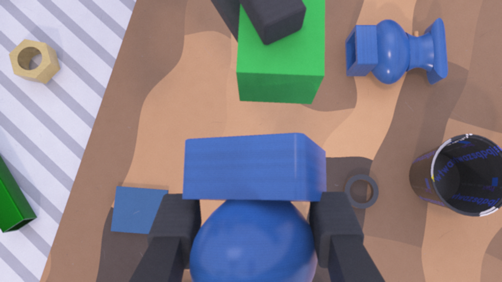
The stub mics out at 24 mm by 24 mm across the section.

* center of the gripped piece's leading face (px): [260, 145]
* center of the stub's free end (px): [277, 89]
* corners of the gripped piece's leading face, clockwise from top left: [181, 138], [303, 131], [326, 151], [231, 155]
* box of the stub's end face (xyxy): [235, 72, 324, 104]
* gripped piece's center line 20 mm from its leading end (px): [259, 212]
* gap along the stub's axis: 16.6 mm
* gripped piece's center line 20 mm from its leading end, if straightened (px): [257, 212]
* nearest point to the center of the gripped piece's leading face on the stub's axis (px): [275, 143]
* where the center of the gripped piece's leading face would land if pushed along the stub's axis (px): [262, 94]
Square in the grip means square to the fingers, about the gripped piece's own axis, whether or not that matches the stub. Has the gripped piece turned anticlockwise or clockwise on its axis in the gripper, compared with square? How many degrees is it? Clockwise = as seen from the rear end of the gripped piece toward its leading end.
20 deg anticlockwise
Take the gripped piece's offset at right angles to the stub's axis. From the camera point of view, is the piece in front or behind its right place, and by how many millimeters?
Behind, 4.4 mm
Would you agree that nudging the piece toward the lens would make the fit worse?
No
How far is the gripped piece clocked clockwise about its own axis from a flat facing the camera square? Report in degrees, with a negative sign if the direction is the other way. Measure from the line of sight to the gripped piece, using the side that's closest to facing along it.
-20
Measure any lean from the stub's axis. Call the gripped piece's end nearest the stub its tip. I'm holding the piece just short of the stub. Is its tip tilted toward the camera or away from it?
Toward the camera.
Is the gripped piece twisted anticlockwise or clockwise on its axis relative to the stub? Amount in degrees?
20 deg anticlockwise
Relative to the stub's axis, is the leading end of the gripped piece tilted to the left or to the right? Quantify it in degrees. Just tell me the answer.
2 deg left
